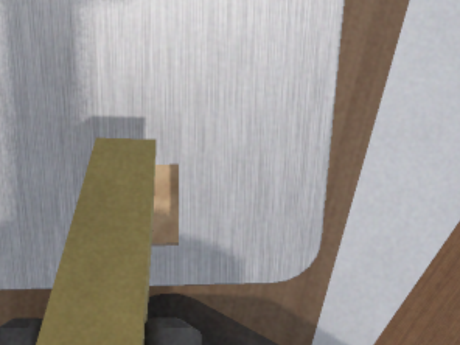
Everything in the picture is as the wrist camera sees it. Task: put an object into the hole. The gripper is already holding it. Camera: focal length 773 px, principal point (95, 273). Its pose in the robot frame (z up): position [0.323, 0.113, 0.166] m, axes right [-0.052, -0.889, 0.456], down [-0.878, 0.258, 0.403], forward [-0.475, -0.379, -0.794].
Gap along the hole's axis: 19.8 mm
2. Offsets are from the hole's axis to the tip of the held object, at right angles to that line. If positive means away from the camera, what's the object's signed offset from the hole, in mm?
-14.1 mm
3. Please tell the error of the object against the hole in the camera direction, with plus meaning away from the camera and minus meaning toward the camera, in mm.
-14.1 mm
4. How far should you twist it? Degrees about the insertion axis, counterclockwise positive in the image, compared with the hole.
+3
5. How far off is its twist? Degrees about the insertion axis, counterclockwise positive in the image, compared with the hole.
-3
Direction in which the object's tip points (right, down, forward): [0.09, -0.47, 0.88]
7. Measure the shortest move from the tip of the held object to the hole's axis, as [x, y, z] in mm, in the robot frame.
[-14.1, -3.8, 2.2]
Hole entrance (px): (148, 206)
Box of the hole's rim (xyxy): [115, 164, 178, 247]
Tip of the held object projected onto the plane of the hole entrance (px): (126, 146)
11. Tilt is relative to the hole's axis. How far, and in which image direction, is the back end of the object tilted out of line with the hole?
3° to the left
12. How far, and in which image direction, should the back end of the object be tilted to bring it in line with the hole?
3° to the right
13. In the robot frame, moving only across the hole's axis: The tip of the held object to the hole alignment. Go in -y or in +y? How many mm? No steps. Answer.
-y, 3.8 mm
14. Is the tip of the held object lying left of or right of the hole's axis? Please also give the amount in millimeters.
Left, 4.5 mm
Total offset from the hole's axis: 14.8 mm
